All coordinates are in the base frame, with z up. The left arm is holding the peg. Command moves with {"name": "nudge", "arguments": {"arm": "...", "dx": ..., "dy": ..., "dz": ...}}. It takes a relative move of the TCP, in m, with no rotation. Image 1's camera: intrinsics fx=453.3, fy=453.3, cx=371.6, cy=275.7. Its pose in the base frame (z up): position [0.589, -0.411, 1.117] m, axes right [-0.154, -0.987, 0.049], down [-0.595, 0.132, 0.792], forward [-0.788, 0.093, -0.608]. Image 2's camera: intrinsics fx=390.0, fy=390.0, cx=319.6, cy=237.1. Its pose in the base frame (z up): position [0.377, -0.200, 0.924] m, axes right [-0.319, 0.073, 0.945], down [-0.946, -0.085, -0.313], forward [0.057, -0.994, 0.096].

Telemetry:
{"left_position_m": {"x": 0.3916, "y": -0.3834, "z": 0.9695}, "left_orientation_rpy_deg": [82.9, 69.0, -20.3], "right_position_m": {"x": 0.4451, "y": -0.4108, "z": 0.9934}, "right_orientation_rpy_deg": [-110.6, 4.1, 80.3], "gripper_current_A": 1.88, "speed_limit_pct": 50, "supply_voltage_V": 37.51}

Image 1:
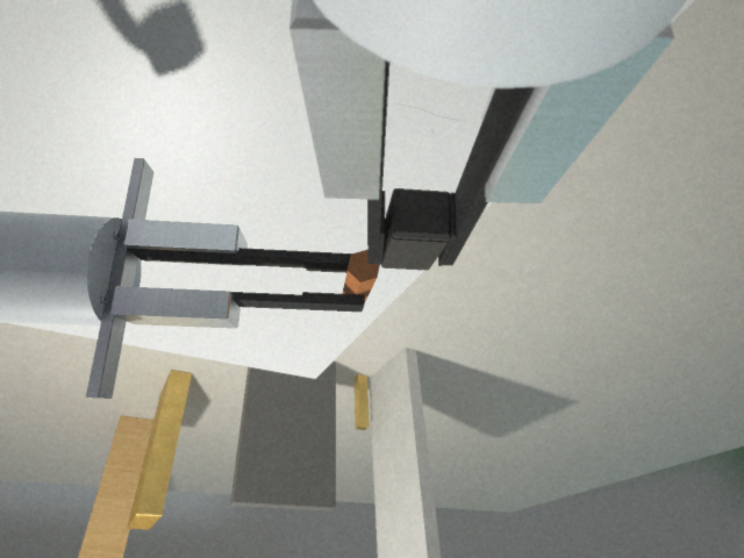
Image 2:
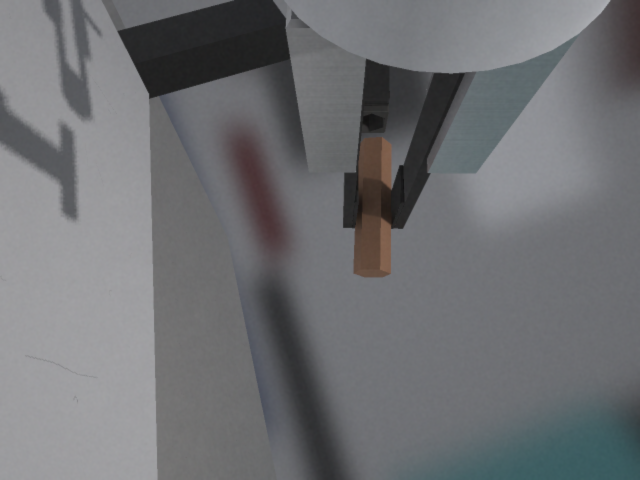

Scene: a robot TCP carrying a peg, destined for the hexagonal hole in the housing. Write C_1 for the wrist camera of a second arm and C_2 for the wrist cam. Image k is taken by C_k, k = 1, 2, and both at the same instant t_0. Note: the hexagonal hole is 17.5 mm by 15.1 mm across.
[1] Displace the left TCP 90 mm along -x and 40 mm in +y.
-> {"name": "nudge", "arguments": {"arm": "left", "dx": -0.0900, "dy": 0.0400, "dz": 0.0000}}
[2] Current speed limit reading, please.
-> 50%
